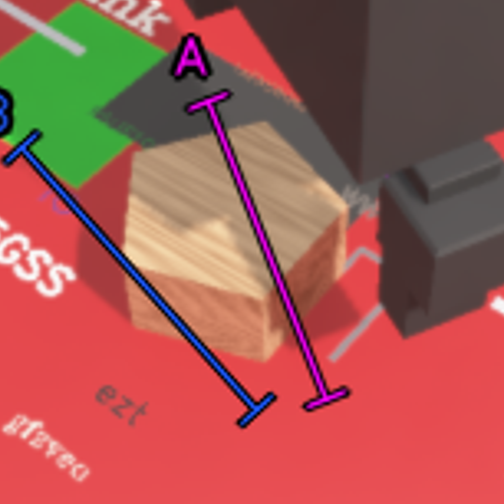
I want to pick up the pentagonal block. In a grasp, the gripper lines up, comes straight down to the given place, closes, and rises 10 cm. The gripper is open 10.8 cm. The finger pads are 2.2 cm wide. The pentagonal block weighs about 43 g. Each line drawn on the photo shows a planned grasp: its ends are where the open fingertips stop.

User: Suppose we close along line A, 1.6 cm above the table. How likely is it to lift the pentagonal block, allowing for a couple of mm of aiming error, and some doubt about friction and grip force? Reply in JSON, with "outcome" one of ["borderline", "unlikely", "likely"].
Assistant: {"outcome": "likely"}
